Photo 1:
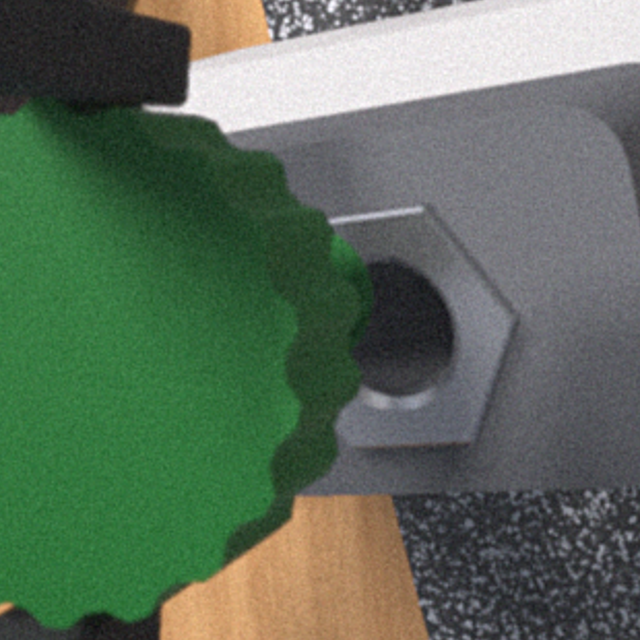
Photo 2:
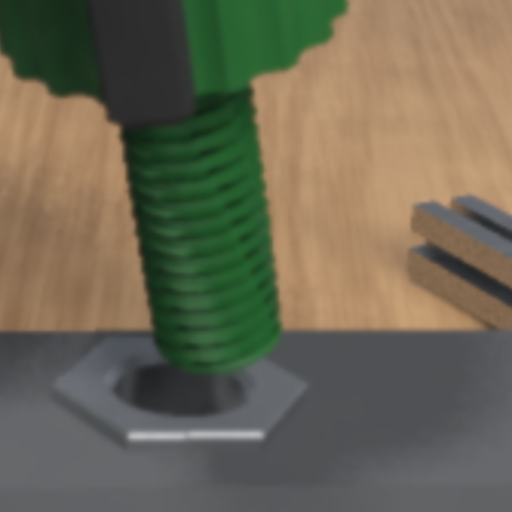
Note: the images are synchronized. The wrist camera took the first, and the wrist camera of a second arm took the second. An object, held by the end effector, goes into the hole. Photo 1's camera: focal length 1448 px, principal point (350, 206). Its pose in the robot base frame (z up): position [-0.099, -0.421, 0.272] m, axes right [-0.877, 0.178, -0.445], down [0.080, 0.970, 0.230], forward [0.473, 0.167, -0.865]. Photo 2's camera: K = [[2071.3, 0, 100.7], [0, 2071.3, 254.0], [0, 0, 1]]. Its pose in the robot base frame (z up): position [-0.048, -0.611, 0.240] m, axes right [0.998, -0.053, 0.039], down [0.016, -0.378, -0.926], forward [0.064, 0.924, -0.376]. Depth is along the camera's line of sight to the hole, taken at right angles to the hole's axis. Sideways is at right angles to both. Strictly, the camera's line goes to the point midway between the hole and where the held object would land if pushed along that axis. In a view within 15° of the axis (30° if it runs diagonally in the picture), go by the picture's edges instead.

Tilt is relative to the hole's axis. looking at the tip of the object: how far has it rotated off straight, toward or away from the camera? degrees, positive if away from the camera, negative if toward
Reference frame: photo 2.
+12°

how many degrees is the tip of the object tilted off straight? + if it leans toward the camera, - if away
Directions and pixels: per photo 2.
-12°

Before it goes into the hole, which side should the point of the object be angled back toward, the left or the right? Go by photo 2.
It should be angled back toward the left.

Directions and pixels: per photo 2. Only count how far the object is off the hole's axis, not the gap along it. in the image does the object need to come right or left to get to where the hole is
left

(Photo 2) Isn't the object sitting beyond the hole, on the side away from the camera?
No

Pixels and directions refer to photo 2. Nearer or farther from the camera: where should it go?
farther
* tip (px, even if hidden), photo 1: (307, 295)
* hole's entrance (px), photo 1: (384, 333)
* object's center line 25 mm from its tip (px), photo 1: (222, 317)
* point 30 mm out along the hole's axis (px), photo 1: (254, 426)
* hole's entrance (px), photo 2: (180, 382)
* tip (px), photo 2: (218, 336)
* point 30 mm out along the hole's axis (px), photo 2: (194, 156)
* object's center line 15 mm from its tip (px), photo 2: (203, 233)
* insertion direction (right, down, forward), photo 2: [-0.04, 0.93, 0.38]
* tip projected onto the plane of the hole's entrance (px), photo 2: (213, 410)
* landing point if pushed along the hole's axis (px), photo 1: (347, 271)

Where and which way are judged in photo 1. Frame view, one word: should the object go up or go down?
down
